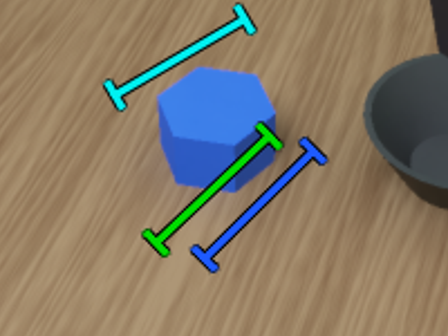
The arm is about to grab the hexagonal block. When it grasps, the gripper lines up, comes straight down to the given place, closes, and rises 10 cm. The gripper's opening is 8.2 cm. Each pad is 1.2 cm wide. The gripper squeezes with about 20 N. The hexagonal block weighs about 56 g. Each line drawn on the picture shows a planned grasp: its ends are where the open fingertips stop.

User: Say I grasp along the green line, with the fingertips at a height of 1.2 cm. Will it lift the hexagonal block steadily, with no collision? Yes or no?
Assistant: No
